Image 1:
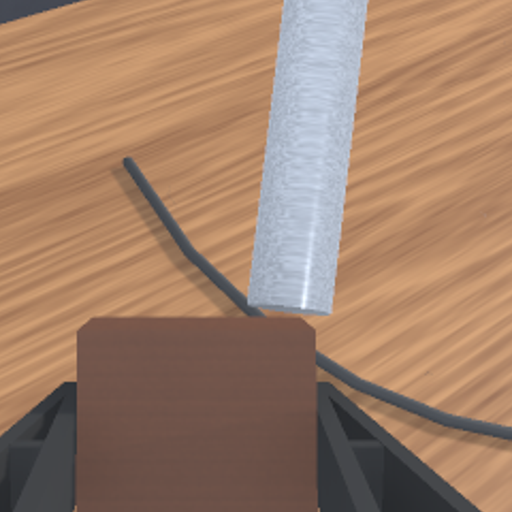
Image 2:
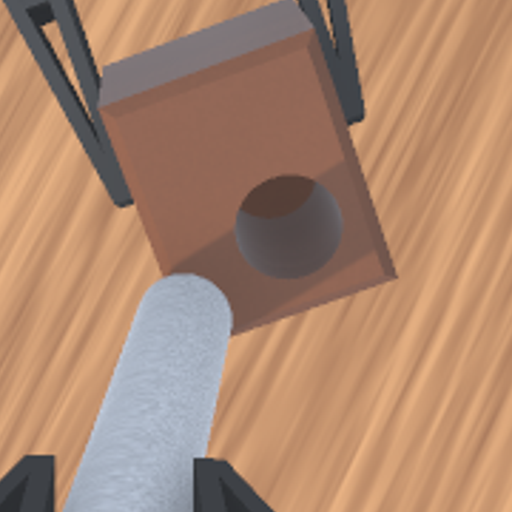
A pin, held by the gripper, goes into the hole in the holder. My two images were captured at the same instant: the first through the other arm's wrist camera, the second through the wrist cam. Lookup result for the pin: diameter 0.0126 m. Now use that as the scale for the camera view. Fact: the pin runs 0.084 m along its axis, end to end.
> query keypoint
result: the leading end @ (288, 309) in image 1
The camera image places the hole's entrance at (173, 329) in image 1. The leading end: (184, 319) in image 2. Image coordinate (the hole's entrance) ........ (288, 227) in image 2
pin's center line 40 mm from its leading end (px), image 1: (320, 48)
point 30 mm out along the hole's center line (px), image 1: (174, 124)
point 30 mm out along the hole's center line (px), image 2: (311, 293)
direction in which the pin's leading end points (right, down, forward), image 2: [0.11, -0.35, 0.93]
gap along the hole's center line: 3 mm
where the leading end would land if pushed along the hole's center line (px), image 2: (183, 311)
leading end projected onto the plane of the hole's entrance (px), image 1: (289, 331)
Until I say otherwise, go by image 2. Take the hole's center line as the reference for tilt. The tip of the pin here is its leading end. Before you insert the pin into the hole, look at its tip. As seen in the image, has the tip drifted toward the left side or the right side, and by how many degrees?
The right side, 7 degrees
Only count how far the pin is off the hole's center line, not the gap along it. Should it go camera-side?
Yes.
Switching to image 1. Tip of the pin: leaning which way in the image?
Left
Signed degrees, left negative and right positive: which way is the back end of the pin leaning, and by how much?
+7°
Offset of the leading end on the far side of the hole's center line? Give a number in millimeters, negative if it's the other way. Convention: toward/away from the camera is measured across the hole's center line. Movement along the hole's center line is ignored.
7
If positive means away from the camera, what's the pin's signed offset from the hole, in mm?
+7 mm
